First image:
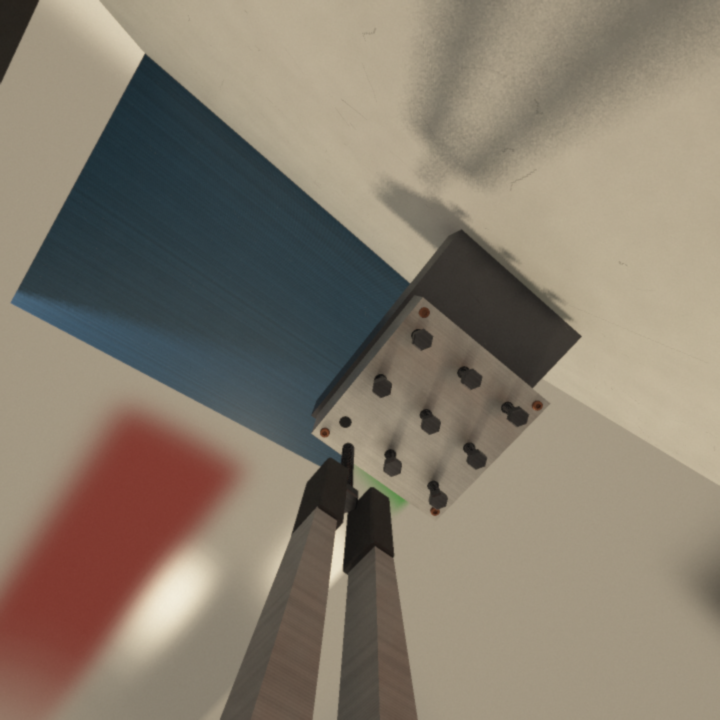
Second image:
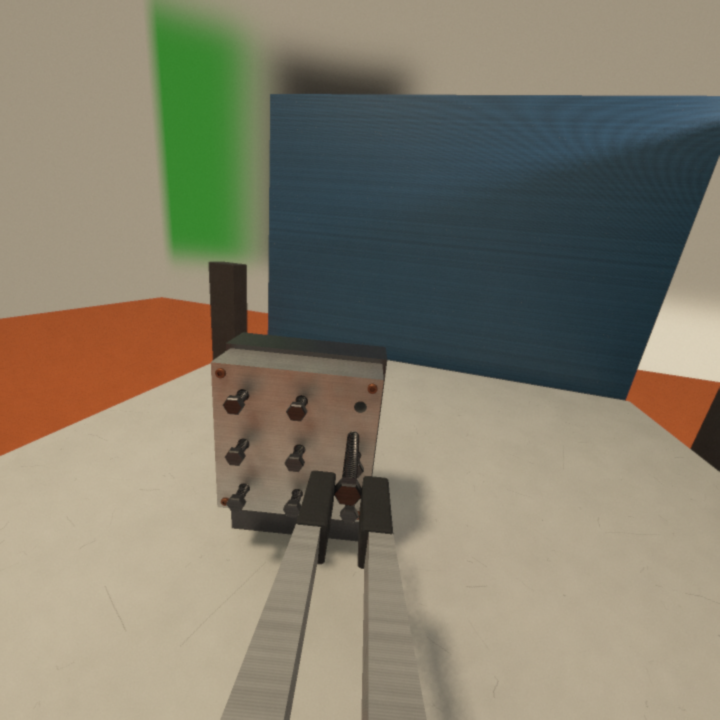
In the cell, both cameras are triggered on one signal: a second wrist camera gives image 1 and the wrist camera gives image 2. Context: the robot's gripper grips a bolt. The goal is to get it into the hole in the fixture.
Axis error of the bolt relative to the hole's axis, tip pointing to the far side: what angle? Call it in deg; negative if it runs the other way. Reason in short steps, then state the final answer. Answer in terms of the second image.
Tip at [353, 436]
30 mm back along its center line: [349, 477]
If it were straight, that would be at [349, 477]
The difference has a component of 0.0 px to the far side
At about 2.16 px/mm, that's 0.0 / 2.16 = 0.0 mm
Its rear end leans asin(0.0 / 30) = 0° that way
Final answer: 0
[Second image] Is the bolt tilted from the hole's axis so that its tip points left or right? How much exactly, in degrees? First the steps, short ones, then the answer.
Tip at [353, 436]
30 mm back along its center line: [349, 477]
If it were straight, that would be at [349, 477]
The difference has a component of 0.0 px left
At about 2.57 px/mm, that's 0.0 / 2.57 = 0.0 mm
Its rear end leans asin(0.0 / 30) = 0° that way
Final answer: 0 degrees
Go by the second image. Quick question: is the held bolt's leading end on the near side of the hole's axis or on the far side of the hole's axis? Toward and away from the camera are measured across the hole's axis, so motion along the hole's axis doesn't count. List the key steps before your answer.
The second image: tip at [353, 436], hole at [360, 407]
The first image: tip at [348, 447], hole at [345, 422]
Let g be the gap along the axis, d the offset away from the second image's camera, and s the offset to the right in the second image
s ≈ -2.3 mm
In the second image it looks 13.9 mm out along the axis: 0.44 g + 0.9 d + 0.01 s = 13.9
In the first image it looks 12.0 mm out along the axis: 0.41 g - 0.78 d - 0.47 s = 12.0
Solving: g = 29.0 mm, d = 1.3 mm
Final answer: far side
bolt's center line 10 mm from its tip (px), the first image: [347, 458]
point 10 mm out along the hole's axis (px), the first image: [344, 429]
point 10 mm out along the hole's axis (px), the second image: [359, 415]
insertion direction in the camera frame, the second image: [0.03, -0.31, 0.95]
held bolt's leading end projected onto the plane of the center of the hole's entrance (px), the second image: [356, 408]
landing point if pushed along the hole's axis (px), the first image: [350, 422]
